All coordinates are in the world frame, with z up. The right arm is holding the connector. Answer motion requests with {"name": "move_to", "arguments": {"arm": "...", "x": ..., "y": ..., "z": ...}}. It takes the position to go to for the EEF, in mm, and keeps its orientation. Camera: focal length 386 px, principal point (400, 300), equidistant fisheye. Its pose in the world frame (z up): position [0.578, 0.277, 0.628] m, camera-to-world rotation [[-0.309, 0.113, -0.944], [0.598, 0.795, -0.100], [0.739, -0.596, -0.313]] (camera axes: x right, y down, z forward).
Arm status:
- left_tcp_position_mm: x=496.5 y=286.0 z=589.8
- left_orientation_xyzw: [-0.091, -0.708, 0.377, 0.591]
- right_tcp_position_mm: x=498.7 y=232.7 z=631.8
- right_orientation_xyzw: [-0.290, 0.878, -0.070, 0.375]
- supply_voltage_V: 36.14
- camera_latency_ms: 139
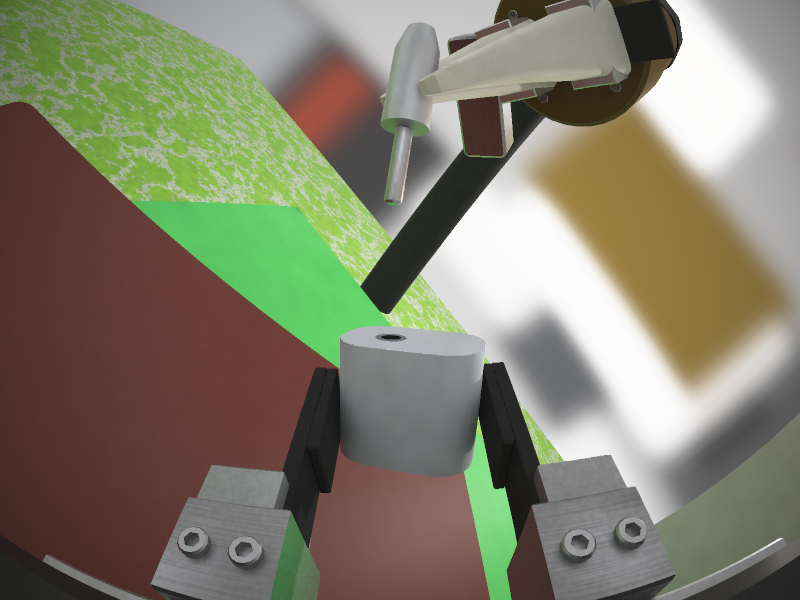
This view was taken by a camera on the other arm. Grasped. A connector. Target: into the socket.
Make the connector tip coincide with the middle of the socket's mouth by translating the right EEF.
{"name": "move_to", "arguments": {"arm": "right", "x": 499.2, "y": 255.1, "z": 613.3}}
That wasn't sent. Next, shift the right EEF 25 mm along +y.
{"name": "move_to", "arguments": {"arm": "right", "x": 498.7, "y": 257.7, "z": 631.8}}
